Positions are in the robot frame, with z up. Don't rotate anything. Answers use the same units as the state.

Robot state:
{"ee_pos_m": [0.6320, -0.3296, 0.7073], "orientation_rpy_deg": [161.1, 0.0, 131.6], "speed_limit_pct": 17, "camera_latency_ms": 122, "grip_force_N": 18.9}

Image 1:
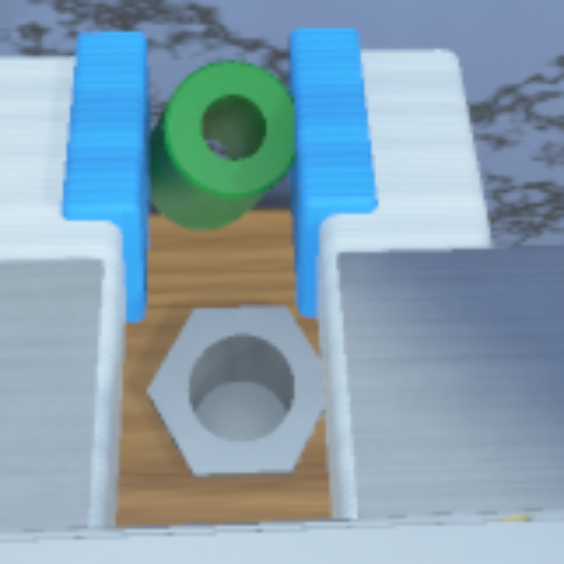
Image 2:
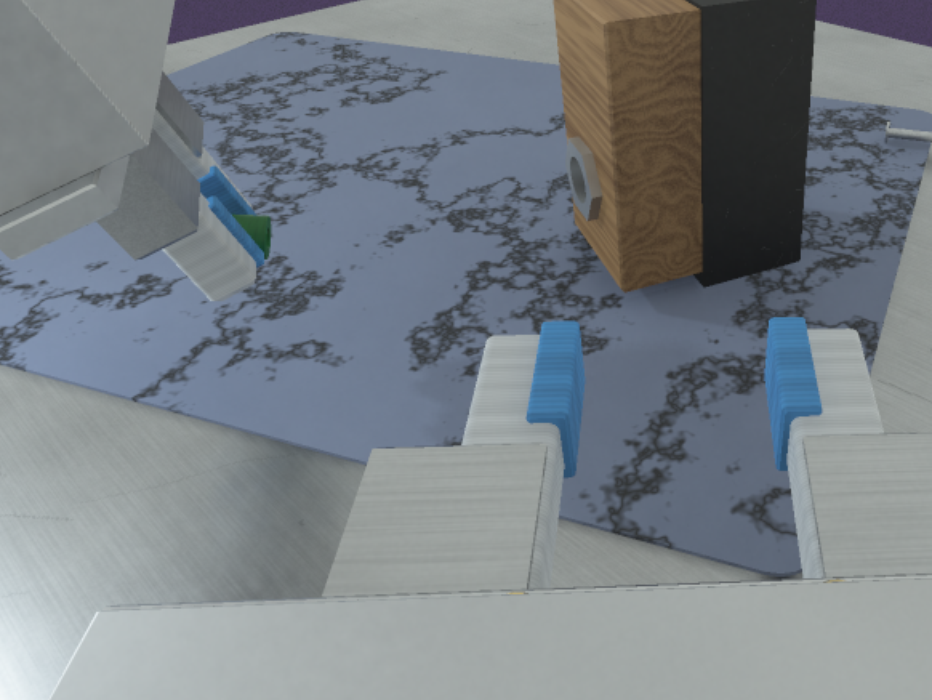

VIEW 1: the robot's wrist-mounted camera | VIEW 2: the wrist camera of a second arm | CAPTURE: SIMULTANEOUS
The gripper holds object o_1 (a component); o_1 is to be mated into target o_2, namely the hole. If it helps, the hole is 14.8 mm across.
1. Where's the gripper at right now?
[0.6320, -0.3296, 0.7073]
